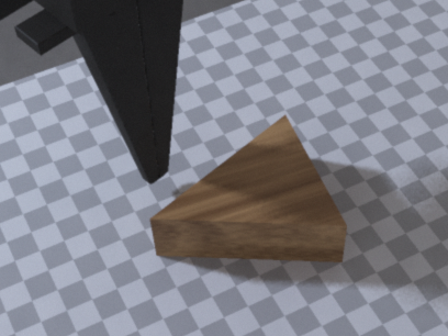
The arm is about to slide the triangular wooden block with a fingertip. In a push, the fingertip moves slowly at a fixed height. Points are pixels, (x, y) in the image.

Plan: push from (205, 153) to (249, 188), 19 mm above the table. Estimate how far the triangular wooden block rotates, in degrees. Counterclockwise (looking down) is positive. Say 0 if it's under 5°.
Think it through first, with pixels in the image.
In the image, it goes mostly right.
The center of mass is at (261, 203).
The push's line passes through the center of mass.
Pushing right, through the center of mass, slides it with almost no turn.
Answer: 0
